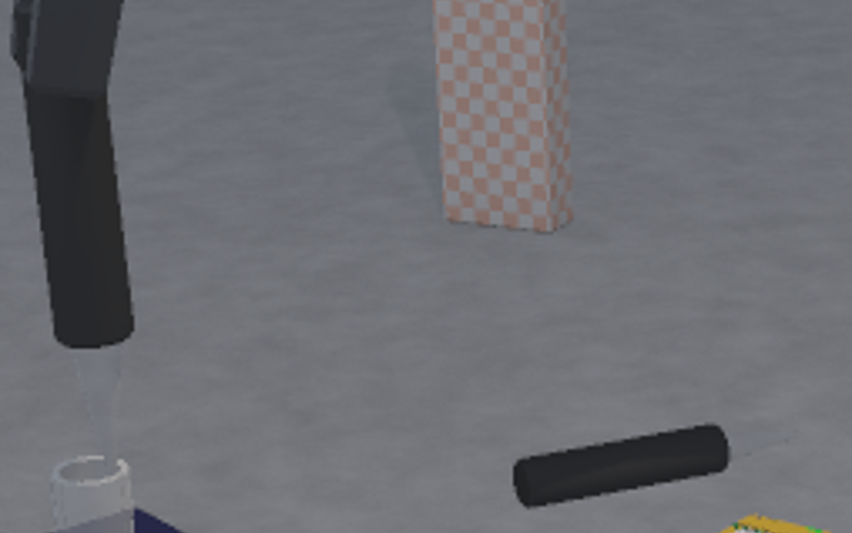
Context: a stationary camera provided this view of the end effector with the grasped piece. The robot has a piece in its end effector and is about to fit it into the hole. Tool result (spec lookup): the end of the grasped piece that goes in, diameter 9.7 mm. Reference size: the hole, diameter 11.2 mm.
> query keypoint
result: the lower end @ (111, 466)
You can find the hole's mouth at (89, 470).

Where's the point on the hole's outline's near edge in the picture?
(90, 481)
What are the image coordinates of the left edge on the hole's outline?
(59, 473)
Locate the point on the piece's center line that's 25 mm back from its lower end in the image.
(95, 336)
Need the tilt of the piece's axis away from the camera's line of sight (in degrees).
71°
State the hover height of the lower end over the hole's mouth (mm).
1.5 mm
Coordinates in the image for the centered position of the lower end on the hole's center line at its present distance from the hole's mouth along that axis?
(88, 463)
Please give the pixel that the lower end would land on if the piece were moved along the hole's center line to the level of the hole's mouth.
(112, 474)
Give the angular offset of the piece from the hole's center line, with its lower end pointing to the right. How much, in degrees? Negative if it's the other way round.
2
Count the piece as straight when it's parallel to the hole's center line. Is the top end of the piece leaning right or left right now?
Left
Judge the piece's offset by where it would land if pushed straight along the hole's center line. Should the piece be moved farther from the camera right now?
Yes
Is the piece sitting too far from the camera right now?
No
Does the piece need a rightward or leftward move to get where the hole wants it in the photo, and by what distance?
Leftward, 4.0 mm
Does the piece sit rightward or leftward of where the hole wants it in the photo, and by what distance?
Rightward, 4.0 mm
